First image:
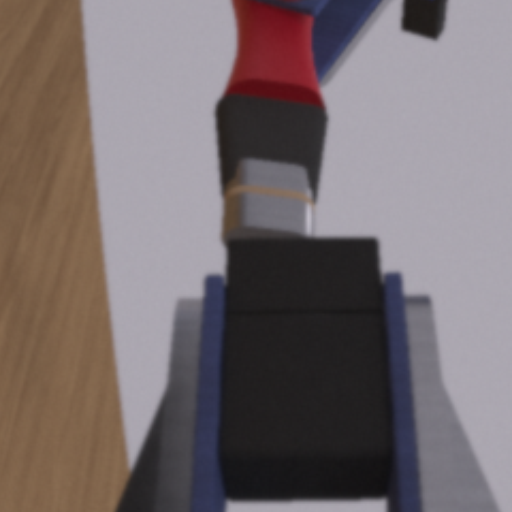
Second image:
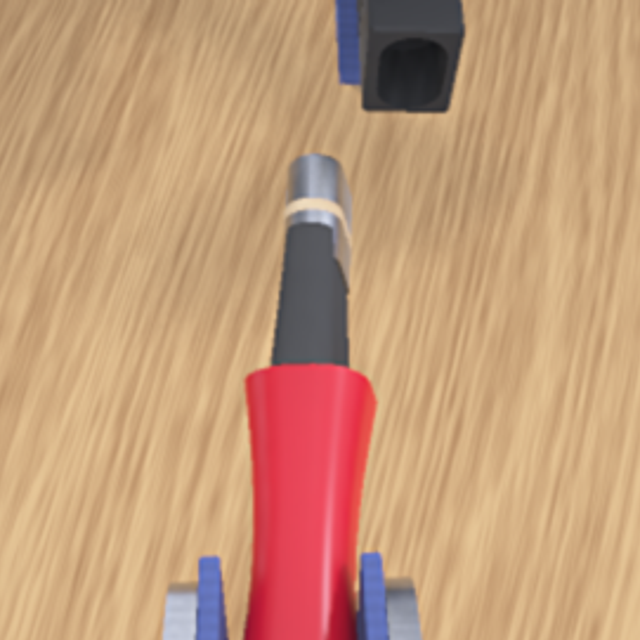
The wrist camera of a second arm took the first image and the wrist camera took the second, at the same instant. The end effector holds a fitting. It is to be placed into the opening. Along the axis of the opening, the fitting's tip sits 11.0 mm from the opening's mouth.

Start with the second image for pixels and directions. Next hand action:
Tilt the fitting's tail end 3 degrees right, pivoting on its tip. Twist it 11 degrees clockwise, as seen from its tail end. Shift the fitting 0.97 cm right and 0.33 cm towards the camera. Then push it straight in.

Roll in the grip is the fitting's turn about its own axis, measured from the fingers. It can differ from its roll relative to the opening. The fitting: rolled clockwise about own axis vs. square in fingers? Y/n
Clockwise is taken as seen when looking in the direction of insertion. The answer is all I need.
No

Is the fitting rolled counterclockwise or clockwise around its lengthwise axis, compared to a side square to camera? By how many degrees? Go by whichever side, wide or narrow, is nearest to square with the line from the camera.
Counterclockwise, 11 degrees
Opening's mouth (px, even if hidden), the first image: (303, 265)
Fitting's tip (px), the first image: (267, 244)
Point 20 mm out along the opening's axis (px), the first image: (301, 130)
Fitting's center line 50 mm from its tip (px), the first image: (275, 6)
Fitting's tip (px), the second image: (320, 181)
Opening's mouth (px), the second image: (411, 74)
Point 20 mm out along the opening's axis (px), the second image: (422, 240)
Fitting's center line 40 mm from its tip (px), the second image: (304, 569)
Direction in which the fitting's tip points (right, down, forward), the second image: [0.04, -0.98, 0.21]
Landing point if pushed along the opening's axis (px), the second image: (318, 95)
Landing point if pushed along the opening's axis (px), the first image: (266, 321)

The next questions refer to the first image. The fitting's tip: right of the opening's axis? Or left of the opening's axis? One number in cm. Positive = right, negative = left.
-0.38

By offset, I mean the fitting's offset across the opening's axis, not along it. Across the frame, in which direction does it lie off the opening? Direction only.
left
